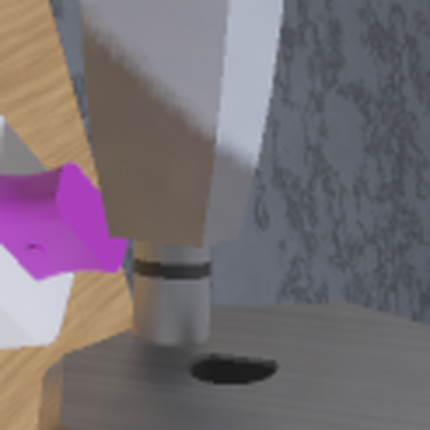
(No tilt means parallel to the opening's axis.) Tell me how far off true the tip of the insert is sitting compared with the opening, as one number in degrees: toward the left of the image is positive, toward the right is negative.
4°
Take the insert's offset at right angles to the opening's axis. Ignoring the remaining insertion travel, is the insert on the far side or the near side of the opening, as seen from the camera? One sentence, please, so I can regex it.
It is on the far side.
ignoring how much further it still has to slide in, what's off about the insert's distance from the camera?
it's too far
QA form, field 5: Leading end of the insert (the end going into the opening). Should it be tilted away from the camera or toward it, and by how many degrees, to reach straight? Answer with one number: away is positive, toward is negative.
10°
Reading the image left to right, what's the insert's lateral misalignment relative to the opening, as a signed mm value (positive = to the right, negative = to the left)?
-5.2 mm
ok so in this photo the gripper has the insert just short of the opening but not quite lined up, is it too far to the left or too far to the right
too far to the left
